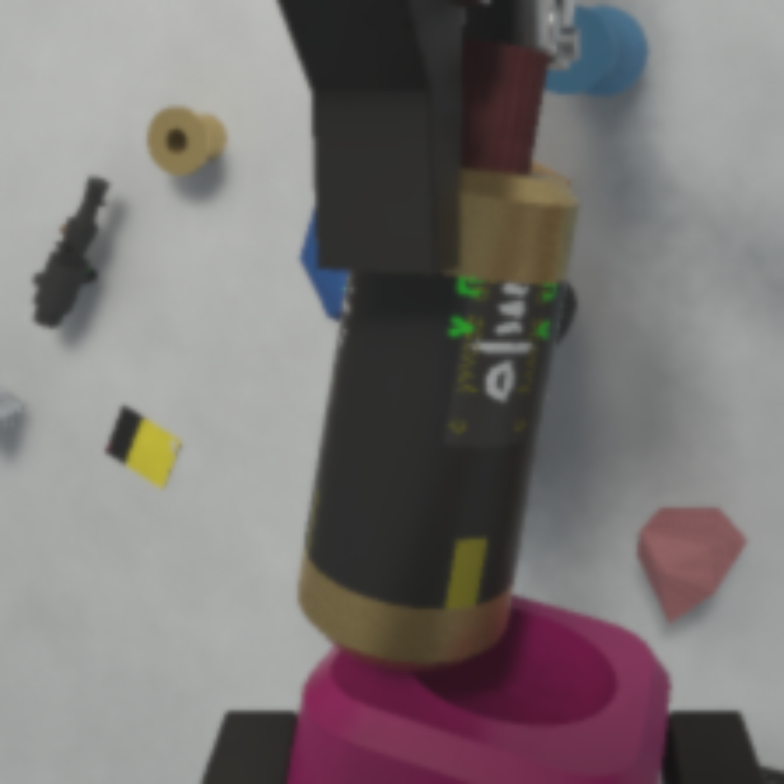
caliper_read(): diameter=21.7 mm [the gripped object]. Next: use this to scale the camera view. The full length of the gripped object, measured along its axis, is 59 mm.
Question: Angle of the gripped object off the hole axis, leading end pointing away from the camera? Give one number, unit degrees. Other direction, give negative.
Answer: 2
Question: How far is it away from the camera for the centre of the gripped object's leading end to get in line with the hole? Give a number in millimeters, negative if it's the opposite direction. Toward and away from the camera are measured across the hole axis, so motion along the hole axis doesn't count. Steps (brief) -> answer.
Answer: Leading end at (399, 618), hole at (507, 658)
Gap along the axis ≈ 3.5 mm
Pushed straight in, it lands at (394, 652)
Its miss has a component of 15.7 px towards the camera
Scale that way ≈ 5.02 px/mm
Offset = 15.7 / 5.02 = 3.1 mm
=> 3.1
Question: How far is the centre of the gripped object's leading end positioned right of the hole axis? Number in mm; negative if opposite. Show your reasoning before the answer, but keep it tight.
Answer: Leading end at (399, 618), hole at (507, 658)
Gap along the axis ≈ 3.5 mm
Pushed straight in, it lands at (394, 652)
Its miss has a component of 113.1 px left
Scale that way ≈ 9.68 px/mm
Offset = 113.1 / 9.68 = 11.7 mm
=> -11.7
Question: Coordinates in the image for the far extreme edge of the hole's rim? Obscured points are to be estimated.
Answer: (510, 607)
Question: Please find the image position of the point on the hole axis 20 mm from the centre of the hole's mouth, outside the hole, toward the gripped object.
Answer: (539, 470)
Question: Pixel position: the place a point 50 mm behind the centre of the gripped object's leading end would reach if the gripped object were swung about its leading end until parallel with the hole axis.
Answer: (479, 136)
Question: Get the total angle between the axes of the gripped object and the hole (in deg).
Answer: 2°
